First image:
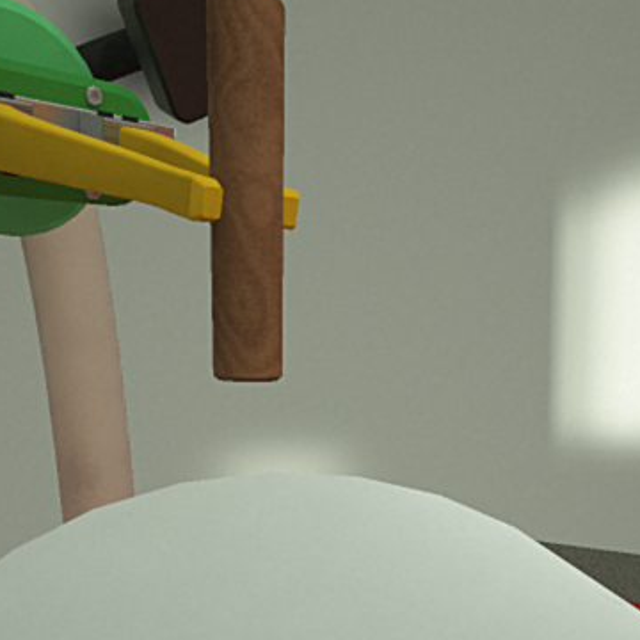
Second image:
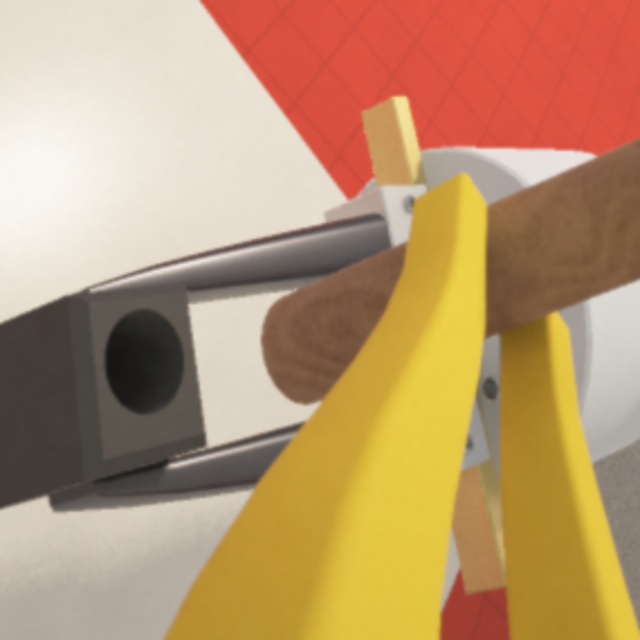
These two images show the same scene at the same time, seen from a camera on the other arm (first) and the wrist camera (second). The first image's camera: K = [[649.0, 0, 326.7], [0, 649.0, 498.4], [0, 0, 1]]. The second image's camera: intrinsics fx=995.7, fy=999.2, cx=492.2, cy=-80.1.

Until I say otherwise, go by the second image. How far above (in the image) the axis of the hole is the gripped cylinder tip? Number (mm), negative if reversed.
-6

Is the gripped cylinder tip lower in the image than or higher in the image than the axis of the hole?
Lower

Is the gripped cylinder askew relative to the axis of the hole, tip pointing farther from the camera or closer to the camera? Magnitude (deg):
Farther, 1.4°

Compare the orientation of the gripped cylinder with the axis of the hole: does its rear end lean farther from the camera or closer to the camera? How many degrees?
Closer, 1.4°

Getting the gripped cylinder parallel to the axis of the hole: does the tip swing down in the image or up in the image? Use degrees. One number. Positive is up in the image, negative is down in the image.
2.5

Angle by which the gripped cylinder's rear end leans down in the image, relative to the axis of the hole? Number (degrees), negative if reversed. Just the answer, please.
-2.5

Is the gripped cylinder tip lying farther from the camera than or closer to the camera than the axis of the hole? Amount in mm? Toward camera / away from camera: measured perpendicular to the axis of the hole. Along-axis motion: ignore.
Farther, 1 mm

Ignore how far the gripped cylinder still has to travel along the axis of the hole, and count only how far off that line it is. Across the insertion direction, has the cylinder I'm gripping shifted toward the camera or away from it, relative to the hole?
It has shifted away from the camera.

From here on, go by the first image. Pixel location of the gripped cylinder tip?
[247, 380]

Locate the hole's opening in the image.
[277, 497]

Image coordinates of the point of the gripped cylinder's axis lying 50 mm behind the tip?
[246, 127]

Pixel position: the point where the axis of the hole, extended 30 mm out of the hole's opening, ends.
[272, 367]

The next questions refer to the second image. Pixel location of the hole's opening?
[145, 360]

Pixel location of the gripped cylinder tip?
[294, 350]

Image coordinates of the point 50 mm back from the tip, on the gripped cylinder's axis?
[586, 230]

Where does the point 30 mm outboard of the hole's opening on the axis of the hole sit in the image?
[290, 307]

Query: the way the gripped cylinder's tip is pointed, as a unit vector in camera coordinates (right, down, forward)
[-0.80, 0.46, 0.39]

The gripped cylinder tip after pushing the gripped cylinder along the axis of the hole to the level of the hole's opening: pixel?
[160, 396]

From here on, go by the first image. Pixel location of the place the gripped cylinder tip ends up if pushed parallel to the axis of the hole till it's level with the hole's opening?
[253, 500]

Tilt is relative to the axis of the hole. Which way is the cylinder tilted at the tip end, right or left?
Left

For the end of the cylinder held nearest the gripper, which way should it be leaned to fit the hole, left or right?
left
